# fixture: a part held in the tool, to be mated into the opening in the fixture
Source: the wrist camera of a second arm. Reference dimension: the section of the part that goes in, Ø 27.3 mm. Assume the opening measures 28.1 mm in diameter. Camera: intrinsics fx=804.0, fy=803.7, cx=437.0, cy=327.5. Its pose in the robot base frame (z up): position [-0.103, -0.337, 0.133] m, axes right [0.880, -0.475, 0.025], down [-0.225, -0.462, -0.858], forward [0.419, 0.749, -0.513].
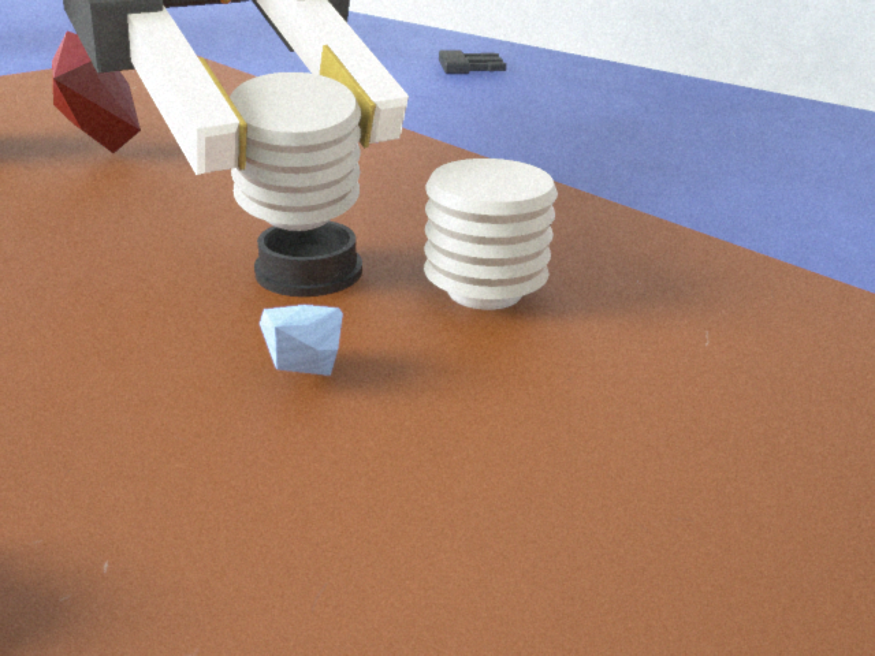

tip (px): [298, 208]
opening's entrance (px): [307, 238]
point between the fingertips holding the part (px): [309, 137]
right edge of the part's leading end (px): [335, 207]
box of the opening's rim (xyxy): [266, 222, 346, 255]
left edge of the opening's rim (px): [266, 240]
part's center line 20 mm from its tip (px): [295, 159]
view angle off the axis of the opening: 66°
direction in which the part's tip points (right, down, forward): [-0.08, 0.73, 0.68]
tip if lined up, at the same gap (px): [305, 213]
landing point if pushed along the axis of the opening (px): [300, 233]
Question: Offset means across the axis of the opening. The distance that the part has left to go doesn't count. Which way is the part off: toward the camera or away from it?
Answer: Away from the camera, 5 mm.
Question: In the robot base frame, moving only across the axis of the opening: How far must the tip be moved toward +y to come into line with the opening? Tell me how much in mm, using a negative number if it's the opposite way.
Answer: -5
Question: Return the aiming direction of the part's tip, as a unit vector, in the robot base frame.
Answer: [0.05, 0.21, -0.98]
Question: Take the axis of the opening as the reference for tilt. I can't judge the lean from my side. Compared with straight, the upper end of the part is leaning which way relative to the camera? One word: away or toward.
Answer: toward
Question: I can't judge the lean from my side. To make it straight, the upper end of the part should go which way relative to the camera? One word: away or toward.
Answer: away
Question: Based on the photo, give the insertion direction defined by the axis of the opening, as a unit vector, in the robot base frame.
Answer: [0.00, 0.00, -1.00]
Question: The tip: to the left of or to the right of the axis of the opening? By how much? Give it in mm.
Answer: left, 2 mm
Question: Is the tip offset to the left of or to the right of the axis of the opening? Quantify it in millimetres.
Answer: left, 2 mm
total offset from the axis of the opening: 5 mm
